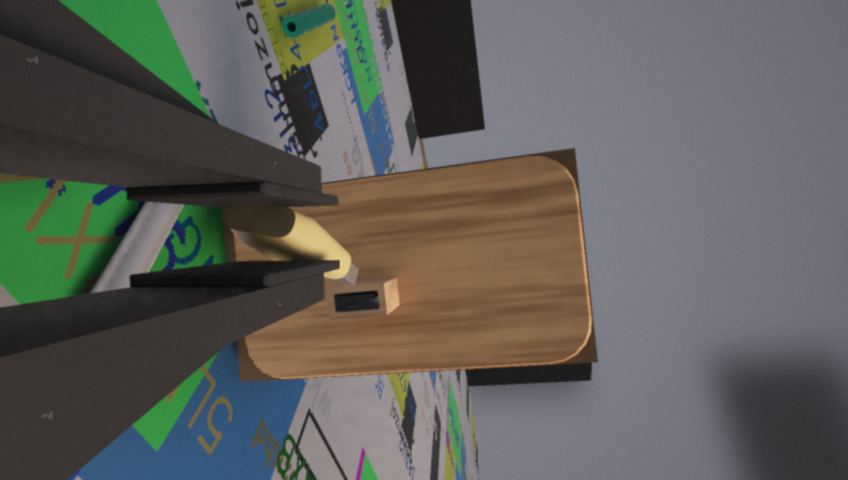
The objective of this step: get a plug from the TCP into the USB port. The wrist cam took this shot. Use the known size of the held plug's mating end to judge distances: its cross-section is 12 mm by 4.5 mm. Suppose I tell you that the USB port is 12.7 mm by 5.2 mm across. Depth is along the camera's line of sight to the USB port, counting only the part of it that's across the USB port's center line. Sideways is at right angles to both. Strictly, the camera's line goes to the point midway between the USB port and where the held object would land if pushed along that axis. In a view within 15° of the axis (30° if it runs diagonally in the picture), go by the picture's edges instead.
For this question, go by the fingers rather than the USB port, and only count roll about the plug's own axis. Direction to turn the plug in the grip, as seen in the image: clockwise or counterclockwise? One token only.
counterclockwise
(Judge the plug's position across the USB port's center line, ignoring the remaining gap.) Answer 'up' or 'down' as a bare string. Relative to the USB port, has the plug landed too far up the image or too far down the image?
up
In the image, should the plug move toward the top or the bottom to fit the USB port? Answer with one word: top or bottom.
bottom
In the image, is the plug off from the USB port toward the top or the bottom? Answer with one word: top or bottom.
top
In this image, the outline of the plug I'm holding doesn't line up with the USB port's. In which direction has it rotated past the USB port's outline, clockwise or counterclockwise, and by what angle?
Clockwise, 16°.
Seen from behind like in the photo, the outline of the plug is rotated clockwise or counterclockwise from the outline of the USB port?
clockwise
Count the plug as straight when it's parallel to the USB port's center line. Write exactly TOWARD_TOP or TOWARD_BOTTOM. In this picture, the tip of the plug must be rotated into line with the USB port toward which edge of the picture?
TOWARD_TOP
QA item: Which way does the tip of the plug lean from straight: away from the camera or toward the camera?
The tip leans 9° away from the camera.
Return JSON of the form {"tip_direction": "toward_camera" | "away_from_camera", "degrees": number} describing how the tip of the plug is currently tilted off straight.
{"tip_direction": "away_from_camera", "degrees": 9}
